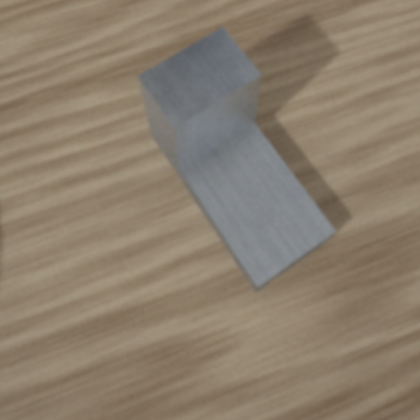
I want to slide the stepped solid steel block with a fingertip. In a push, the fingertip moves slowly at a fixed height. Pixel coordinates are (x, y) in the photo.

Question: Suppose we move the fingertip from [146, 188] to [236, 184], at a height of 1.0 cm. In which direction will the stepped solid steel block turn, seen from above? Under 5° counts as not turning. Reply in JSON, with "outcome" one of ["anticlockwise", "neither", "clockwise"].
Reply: {"outcome": "anticlockwise"}
